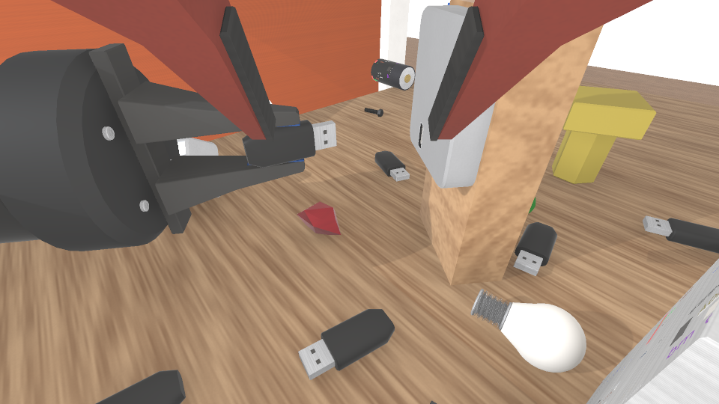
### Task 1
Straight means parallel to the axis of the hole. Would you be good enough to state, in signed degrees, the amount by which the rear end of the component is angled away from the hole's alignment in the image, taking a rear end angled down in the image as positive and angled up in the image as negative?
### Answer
+8°

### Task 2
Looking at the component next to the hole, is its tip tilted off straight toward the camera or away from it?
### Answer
Its tip is tilted off away from the camera.

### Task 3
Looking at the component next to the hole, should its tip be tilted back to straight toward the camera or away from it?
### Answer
Its tip should be tilted back toward the camera.

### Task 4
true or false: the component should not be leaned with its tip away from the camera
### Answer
true

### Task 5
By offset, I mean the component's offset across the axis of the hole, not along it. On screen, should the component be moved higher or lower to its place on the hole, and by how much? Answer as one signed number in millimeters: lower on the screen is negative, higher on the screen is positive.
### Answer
-3.7 mm

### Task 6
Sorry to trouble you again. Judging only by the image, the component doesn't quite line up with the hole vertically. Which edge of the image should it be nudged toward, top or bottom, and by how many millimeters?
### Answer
Bottom, 3.7 mm

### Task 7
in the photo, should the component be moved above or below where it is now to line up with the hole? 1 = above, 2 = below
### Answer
2
